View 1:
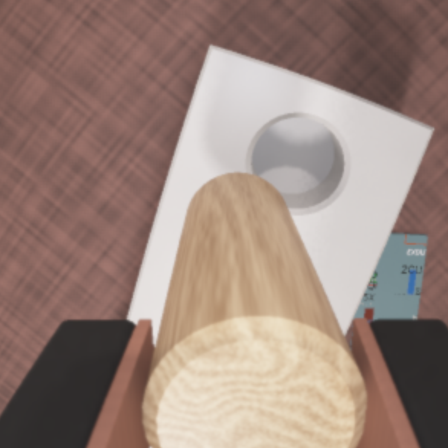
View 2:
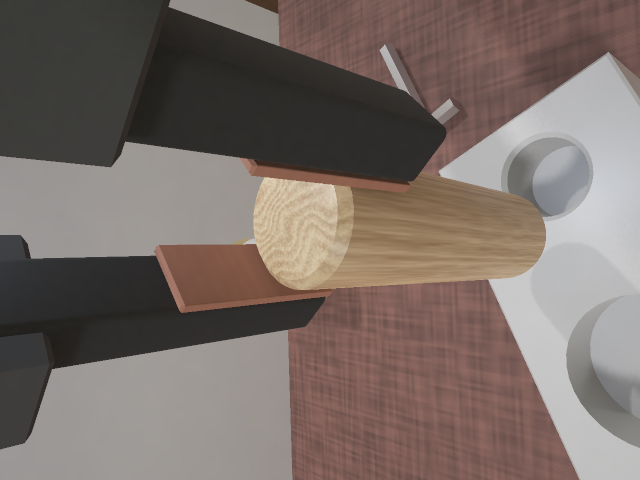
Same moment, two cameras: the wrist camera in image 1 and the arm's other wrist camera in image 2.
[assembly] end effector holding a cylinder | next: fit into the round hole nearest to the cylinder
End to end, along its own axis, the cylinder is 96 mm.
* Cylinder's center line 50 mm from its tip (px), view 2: [422, 228]

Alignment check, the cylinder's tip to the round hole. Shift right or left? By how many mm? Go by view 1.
Right, 18.3 mm

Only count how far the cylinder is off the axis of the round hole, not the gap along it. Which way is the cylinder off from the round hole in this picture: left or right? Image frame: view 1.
left
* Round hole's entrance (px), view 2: [543, 176]

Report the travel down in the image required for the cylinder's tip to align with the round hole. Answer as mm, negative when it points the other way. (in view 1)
-12.4

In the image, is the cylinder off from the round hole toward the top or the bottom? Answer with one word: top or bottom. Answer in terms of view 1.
bottom
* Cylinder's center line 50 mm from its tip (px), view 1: [243, 288]
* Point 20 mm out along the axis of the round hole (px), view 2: [519, 171]
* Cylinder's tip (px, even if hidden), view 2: [504, 236]
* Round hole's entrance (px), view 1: [298, 164]
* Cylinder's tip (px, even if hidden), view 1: [237, 221]

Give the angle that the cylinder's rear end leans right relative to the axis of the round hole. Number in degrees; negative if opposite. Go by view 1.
+3

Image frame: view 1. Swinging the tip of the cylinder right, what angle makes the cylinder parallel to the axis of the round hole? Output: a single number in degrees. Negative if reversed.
+3
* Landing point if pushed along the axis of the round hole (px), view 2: [532, 236]
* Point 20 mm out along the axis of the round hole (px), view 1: [304, 176]
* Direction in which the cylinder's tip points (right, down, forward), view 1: [-0.05, -0.44, 0.90]
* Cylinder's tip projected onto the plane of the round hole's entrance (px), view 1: [239, 203]

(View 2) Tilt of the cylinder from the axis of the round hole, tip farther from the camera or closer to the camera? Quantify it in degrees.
Farther, 2°

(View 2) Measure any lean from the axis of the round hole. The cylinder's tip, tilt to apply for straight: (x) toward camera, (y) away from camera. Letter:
x
